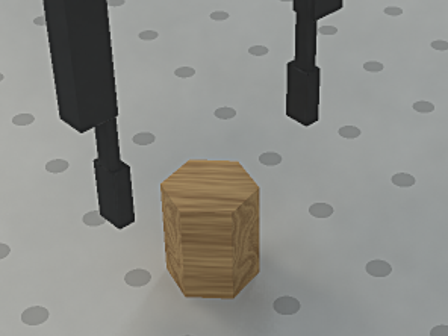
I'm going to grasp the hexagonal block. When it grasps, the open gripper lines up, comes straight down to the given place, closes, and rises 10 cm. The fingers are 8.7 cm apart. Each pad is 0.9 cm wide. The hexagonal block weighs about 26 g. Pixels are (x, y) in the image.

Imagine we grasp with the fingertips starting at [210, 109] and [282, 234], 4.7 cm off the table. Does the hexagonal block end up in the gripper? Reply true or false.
false
